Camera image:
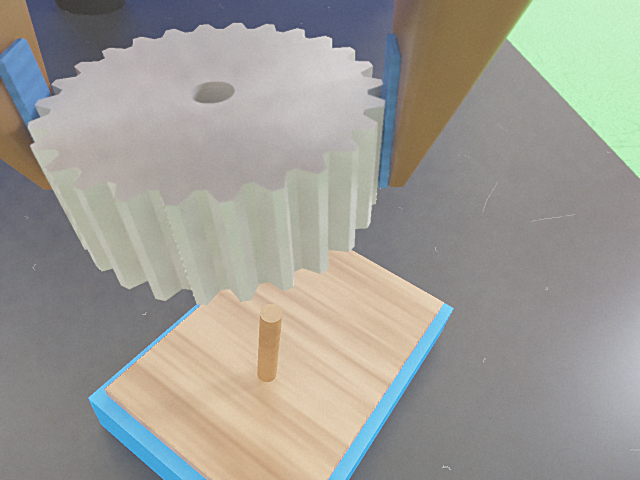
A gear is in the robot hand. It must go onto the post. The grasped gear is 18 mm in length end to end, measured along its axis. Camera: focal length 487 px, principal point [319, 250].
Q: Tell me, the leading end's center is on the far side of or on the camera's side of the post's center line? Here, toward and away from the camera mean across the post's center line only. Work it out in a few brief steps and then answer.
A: Leading end at [230, 188], post at [271, 313]
Gap along the axis ≈ 47.7 mm
Pushed straight on, it lands at [234, 337]
Its miss has a component of 24.4 px towards the camera
Scale that way ≈ 3.28 px/mm
Offset = 24.4 / 3.28 = 7.4 mm
=> Camera's side
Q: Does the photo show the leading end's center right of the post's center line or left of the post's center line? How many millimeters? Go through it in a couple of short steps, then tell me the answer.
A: Leading end at [230, 188], post at [271, 313]
Gap along the axis ≈ 47.7 mm
Pushed straight on, it lands at [234, 337]
Its miss has a component of 36.5 px left
Scale that way ≈ 3.96 px/mm
Offset = 36.5 / 3.96 = 9.2 mm
=> Left, 9.2 mm
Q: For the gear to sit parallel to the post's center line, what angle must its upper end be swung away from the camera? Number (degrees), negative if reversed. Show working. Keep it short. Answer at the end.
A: Leading end at [230, 188]
10 mm back along its center line: [221, 140]
If it were straight, that would be at [229, 140]
The difference has a component of 0.4 px away from the camera
At about 3.56 px/mm, that's 0.4 / 3.56 = 0.1 mm
Its upper end leans asin(0.1 / 10) = 1° that way, so its leading end points towards the camera
=> -1
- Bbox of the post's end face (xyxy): [259, 303, 282, 322]
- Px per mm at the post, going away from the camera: 3.1
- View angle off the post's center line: 36 degrees
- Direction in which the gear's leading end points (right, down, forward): [0.02, 0.69, 0.72]
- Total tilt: 8 degrees
